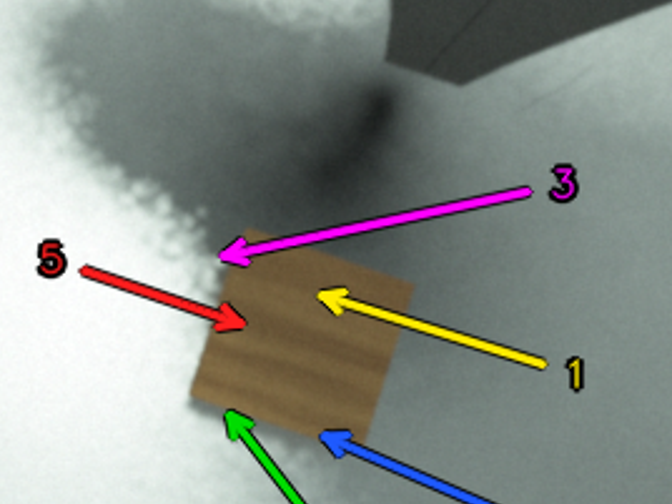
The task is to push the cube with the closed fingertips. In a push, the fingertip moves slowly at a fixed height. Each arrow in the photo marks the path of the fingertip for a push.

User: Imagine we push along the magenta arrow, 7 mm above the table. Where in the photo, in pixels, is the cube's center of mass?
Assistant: (295, 342)

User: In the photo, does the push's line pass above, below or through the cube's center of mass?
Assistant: Above it

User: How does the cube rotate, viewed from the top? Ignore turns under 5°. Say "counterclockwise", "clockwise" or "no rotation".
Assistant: counterclockwise
